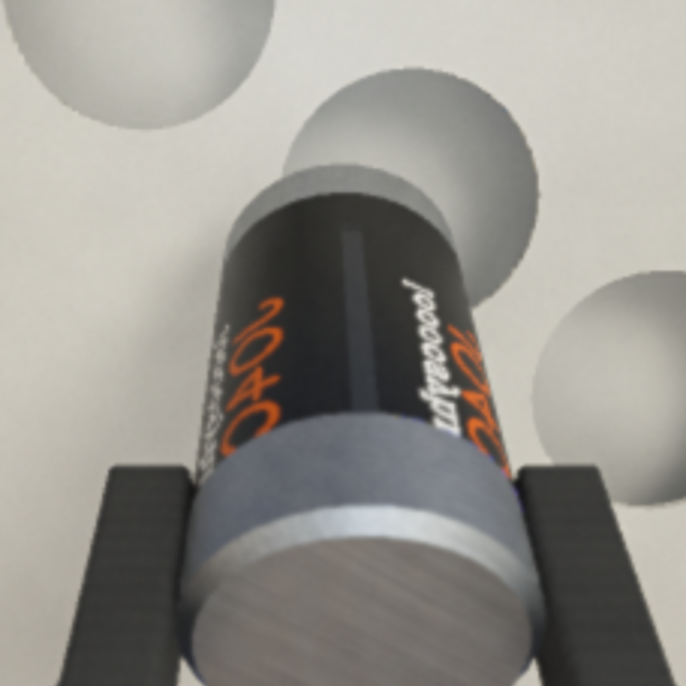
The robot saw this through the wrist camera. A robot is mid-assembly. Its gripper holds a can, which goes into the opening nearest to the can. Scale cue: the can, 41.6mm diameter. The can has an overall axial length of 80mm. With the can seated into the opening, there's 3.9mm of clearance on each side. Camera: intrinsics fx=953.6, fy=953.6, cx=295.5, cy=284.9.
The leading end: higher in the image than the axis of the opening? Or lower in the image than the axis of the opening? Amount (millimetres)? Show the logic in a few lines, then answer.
Leading end at (339, 262), opening at (409, 201)
Gap along the axis ≈ 9.6 mm
Pushed straight in, it lands at (336, 253)
Its miss has a component of 51.6 px down in the image
Scale that way ≈ 5.23 px/mm
Offset = 51.6 / 5.23 = 9.9 mm
So: lower, 9.9 mm
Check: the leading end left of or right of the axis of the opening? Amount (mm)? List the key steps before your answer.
Leading end at (339, 262), opening at (409, 201)
Gap along the axis ≈ 9.6 mm
Pushed straight in, it lands at (336, 253)
Its miss has a component of 72.2 px left
Scale that way ≈ 5.27 px/mm
Offset = 72.2 / 5.27 = 13.7 mm
So: left, 13.7 mm
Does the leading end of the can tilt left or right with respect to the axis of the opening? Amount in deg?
right, 1 degree
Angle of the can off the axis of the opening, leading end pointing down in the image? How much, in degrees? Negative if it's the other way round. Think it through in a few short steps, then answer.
Leading end at (339, 262)
50 mm back along its center line: (350, 458)
If it were straight, that would be at (362, 329)
The difference has a component of 137.9 px down in the image
At about 7.19 px/mm, that's 137.9 / 7.19 = 19.2 mm
Its back end leans asin(19.2 / 50) = 23° that way, so its leading end points up in the image
So: -23
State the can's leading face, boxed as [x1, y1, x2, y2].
[235, 169, 442, 344]
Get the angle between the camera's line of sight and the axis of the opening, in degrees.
10 degrees
